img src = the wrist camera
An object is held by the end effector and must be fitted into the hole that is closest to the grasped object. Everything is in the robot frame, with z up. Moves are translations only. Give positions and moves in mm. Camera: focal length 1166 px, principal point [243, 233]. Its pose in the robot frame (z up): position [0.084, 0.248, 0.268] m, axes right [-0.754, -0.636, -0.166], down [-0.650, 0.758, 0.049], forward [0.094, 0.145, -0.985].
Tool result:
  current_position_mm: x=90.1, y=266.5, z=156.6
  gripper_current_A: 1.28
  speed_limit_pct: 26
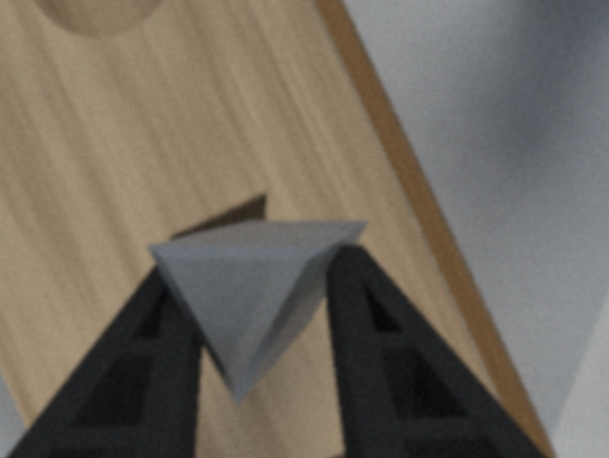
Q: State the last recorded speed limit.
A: 26%

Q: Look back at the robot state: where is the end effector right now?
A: x=90.1, y=266.5, z=156.6

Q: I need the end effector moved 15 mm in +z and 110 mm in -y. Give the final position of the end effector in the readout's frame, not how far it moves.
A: x=90.1, y=156.5, z=171.6
